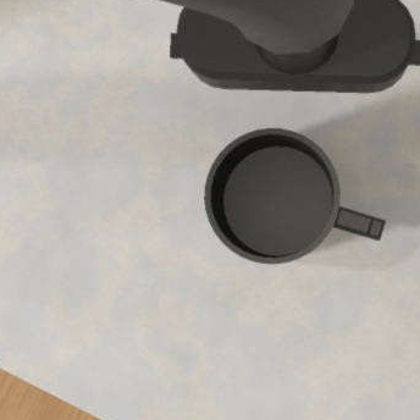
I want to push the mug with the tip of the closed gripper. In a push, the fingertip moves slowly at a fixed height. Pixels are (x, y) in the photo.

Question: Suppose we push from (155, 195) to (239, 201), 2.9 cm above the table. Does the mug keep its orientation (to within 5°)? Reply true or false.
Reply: true
